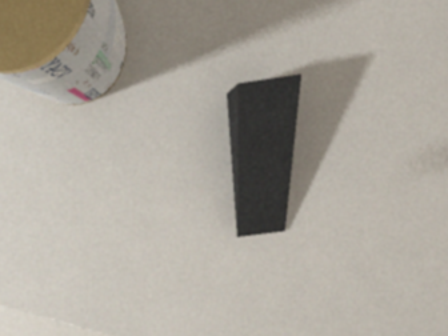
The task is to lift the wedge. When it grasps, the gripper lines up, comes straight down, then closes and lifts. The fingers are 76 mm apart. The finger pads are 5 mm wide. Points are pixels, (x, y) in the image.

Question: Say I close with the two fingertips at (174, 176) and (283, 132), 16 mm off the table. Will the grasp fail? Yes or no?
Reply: Yes
